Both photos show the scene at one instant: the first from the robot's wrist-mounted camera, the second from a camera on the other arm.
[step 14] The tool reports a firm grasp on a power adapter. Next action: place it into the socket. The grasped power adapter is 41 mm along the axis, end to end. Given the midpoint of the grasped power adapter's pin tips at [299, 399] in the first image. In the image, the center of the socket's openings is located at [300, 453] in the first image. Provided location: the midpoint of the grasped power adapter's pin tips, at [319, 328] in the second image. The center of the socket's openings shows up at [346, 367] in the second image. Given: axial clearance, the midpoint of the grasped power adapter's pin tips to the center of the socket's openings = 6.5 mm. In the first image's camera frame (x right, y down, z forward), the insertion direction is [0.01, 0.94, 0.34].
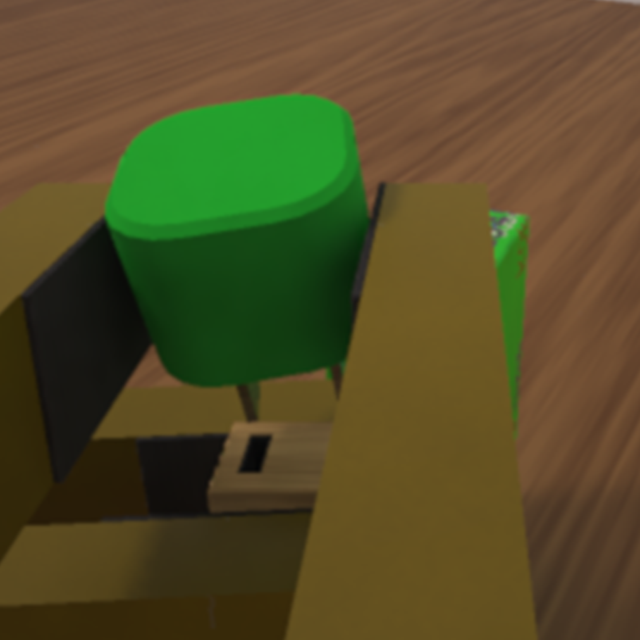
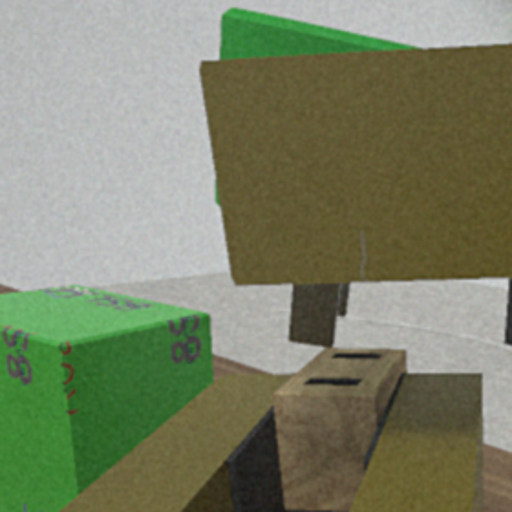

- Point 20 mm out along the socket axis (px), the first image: [291, 330]
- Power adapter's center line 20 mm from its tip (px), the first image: [270, 292]
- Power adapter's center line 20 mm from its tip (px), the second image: [332, 198]
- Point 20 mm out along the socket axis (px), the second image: [336, 239]
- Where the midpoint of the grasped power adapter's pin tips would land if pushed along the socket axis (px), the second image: [322, 368]
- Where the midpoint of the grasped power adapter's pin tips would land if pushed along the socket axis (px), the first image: [302, 436]
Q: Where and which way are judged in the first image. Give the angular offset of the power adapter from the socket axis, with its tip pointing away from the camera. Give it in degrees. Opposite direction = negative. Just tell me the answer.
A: 11
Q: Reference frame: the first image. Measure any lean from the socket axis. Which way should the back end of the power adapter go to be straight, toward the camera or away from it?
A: Away from the camera, by 11°.
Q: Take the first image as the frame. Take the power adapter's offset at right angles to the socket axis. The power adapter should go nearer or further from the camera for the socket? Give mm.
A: Nearer, 4 mm.
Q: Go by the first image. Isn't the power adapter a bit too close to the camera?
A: No
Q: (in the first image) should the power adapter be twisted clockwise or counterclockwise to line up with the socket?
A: clockwise
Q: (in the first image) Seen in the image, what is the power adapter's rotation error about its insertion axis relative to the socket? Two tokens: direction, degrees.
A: anticlockwise 8
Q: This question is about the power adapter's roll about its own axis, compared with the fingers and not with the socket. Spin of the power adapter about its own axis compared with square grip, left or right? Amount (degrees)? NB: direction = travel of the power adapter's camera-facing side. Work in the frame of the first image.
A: 9 degrees right
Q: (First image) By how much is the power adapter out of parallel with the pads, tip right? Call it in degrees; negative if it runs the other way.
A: 5
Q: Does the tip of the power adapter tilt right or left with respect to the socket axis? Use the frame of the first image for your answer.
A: Right
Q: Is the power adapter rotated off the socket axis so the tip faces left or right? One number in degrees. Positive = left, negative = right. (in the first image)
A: -8
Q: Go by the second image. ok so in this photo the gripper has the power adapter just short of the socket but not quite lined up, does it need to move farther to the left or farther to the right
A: farther to the right
